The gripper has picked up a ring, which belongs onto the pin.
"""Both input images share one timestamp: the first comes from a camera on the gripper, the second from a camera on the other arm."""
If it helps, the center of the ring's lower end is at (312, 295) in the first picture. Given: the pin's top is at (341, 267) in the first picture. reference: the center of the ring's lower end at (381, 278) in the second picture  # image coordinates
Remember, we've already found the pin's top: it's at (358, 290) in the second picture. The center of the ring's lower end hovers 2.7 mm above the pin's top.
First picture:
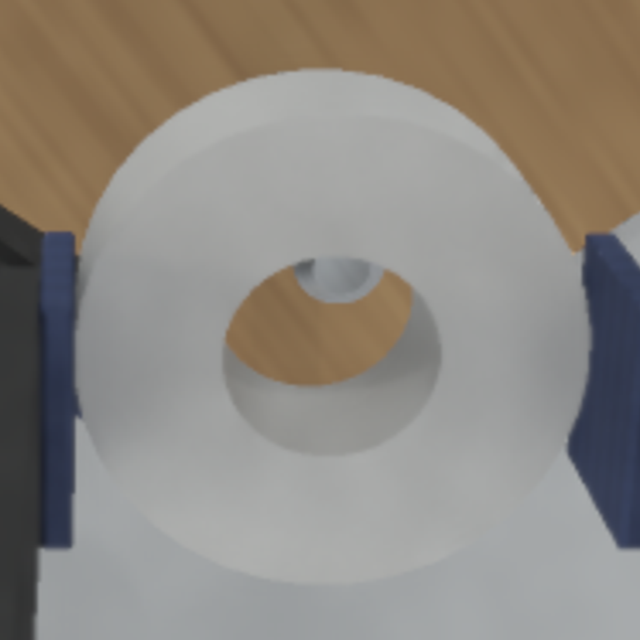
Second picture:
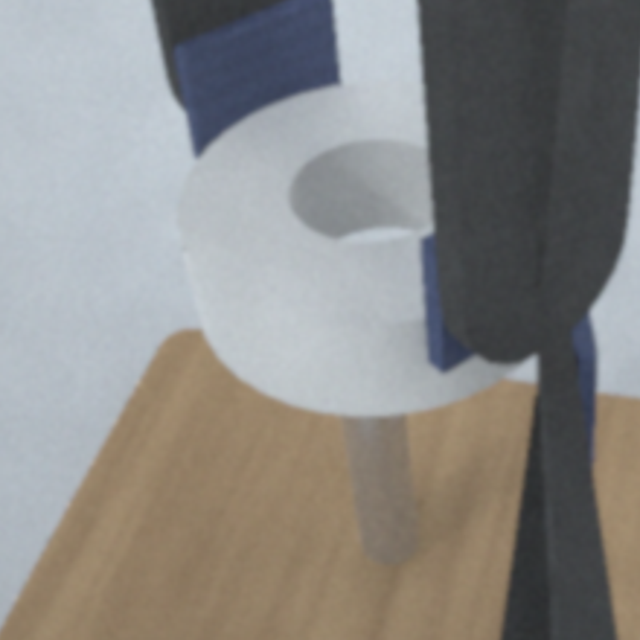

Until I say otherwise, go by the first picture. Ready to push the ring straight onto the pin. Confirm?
Yes. It's lined up and straight, so push it straight on.
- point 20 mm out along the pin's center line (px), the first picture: (379, 373)
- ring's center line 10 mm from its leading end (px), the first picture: (327, 346)
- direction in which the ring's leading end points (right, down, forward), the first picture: [0.01, -0.26, 0.97]
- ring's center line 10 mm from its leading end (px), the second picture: (373, 205)
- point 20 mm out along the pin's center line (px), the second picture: (340, 139)
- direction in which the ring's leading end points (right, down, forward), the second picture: [0.02, 0.80, 0.61]
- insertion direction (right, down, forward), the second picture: [0.01, 0.80, 0.60]
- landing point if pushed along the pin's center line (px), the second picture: (382, 297)
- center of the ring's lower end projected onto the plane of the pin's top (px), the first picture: (308, 282)
